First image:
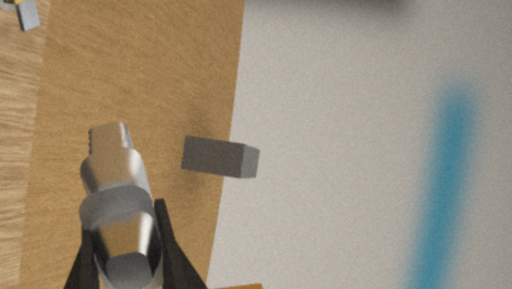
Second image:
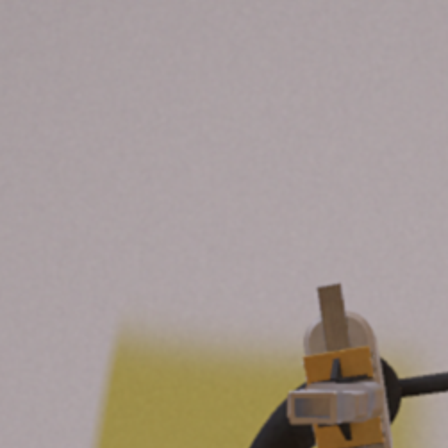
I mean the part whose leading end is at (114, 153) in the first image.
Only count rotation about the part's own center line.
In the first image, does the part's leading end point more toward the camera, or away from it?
Away
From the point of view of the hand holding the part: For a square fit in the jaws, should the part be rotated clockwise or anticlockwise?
Clockwise
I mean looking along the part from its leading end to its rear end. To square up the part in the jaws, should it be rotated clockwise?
No
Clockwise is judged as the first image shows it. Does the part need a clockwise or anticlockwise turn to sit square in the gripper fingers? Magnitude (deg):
9° clockwise
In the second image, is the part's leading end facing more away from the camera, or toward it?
Toward
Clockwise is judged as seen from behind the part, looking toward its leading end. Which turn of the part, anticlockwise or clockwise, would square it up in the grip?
Clockwise
